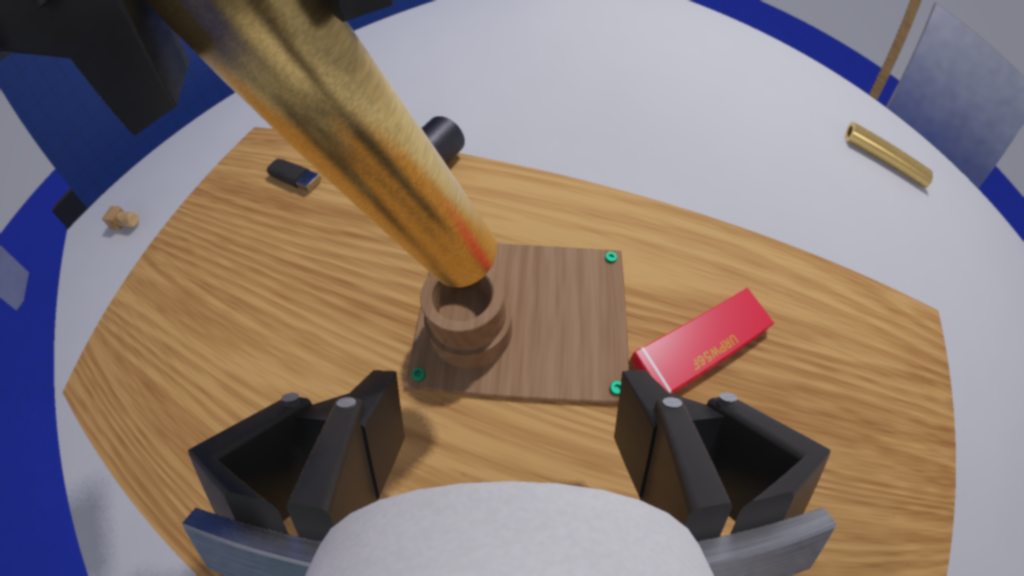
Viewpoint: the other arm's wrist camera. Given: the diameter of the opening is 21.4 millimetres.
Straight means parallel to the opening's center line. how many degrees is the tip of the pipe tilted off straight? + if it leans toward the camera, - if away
-6°
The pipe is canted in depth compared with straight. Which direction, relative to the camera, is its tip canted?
Away from the camera
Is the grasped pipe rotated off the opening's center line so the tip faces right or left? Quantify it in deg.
Right, 17°
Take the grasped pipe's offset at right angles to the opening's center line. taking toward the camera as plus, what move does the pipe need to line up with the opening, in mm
-7.9 mm
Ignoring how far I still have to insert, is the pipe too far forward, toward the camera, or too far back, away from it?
It's too far forward.
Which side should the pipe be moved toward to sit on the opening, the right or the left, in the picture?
left
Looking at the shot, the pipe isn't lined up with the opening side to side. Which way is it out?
Right
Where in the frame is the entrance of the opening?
(461, 293)
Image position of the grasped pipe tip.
(463, 254)
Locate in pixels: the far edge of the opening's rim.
(455, 269)
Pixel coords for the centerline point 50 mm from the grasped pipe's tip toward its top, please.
(357, 133)
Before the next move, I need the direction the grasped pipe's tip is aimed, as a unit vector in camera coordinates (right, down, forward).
[0.29, 0.36, 0.89]
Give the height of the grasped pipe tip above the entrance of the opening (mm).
31.1 mm
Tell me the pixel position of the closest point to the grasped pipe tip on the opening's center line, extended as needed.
(446, 235)
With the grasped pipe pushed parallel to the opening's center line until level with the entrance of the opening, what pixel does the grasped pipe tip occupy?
(475, 310)
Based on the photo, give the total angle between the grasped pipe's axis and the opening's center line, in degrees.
18°
